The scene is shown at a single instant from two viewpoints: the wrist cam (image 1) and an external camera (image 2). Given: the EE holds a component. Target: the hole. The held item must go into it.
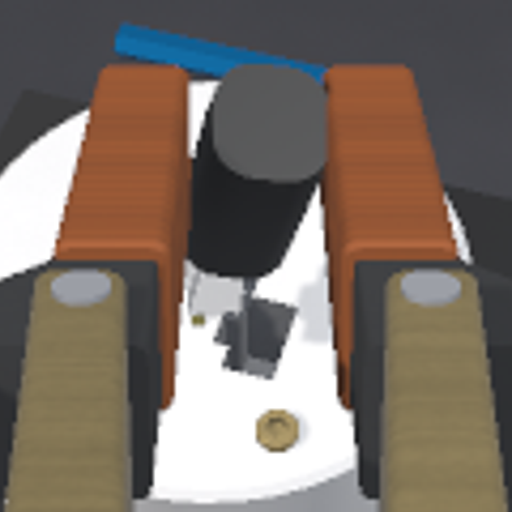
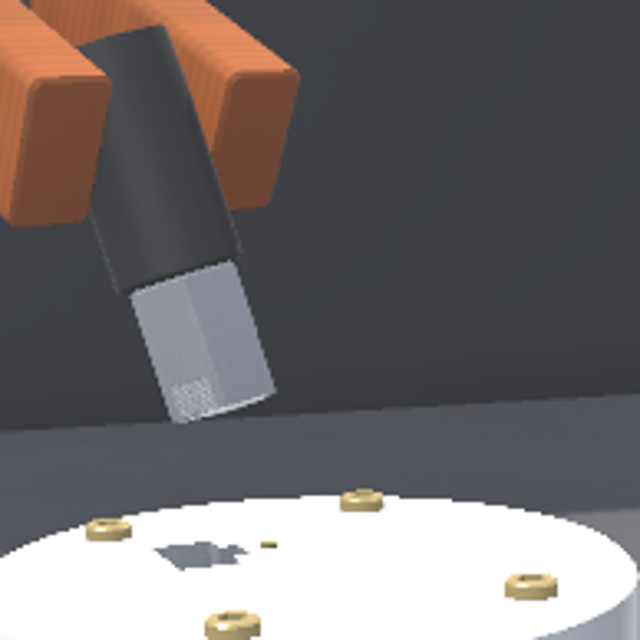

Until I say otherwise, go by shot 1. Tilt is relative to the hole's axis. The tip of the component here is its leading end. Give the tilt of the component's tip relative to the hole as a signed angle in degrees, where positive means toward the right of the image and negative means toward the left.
-9°
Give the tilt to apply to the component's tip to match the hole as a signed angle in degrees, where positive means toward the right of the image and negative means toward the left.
+9°
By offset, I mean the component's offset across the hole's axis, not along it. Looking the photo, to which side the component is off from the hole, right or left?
Left
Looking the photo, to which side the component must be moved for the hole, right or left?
Right
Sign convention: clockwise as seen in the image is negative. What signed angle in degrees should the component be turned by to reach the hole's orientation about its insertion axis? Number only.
-17
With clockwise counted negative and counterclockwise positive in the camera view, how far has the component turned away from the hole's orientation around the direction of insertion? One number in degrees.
+17°
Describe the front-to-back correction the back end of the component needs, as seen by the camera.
Leaning away from the camera
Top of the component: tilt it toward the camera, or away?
Away
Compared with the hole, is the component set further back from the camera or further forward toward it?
Further forward
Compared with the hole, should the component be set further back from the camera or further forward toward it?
Further back
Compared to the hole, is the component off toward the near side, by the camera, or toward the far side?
Toward the near side, 1.0 mm.
